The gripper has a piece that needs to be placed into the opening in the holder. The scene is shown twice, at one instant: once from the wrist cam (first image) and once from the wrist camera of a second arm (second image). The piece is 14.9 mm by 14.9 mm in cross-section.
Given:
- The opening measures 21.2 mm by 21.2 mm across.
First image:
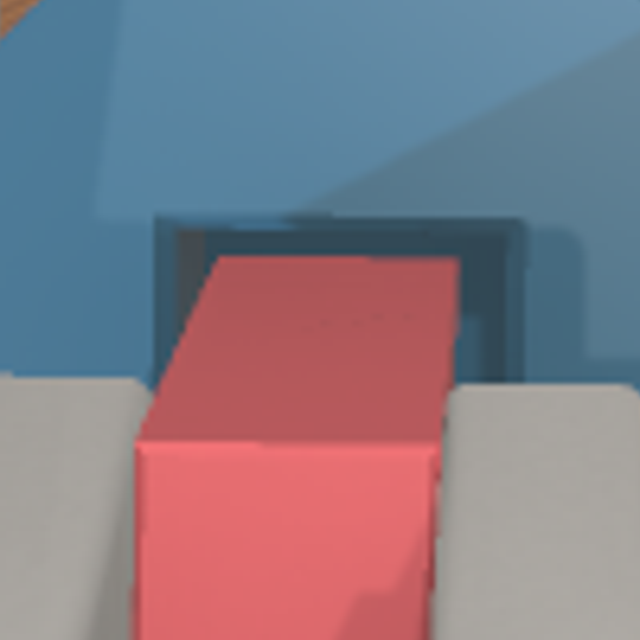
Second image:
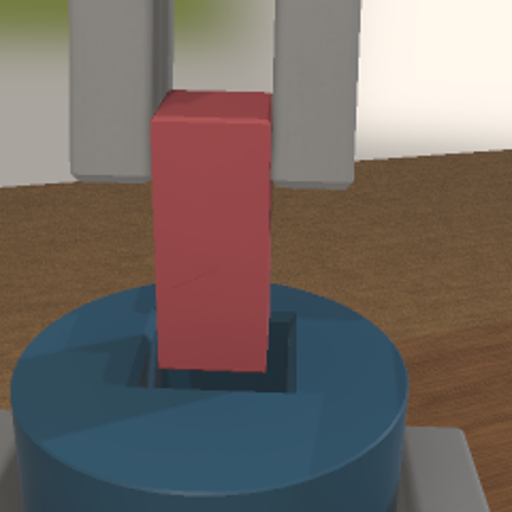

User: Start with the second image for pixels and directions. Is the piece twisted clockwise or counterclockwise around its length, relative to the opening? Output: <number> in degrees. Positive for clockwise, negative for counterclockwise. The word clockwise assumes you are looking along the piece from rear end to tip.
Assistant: 0
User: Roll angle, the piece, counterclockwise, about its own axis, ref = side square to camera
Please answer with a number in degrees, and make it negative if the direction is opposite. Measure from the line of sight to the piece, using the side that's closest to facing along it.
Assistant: -5
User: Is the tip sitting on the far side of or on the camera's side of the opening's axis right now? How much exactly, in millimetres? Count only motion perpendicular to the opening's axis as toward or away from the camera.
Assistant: camera's side, 2 mm
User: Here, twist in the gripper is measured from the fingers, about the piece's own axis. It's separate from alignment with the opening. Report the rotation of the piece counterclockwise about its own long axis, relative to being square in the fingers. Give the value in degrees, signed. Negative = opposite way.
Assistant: 0
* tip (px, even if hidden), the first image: [337, 371]
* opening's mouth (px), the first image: [338, 398]
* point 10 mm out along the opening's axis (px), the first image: [326, 450]
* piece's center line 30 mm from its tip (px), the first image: [295, 547]
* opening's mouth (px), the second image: [218, 346]
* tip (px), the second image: [216, 345]
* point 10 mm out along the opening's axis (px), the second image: [218, 286]
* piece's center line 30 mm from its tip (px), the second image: [216, 150]
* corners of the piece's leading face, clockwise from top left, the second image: [176, 321], [265, 324], [262, 372], [162, 369]
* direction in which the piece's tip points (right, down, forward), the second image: [-0.02, 0.92, 0.39]
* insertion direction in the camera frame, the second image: [-0.02, 0.92, 0.39]
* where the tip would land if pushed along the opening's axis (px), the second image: [216, 354]
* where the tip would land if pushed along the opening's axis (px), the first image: [338, 364]
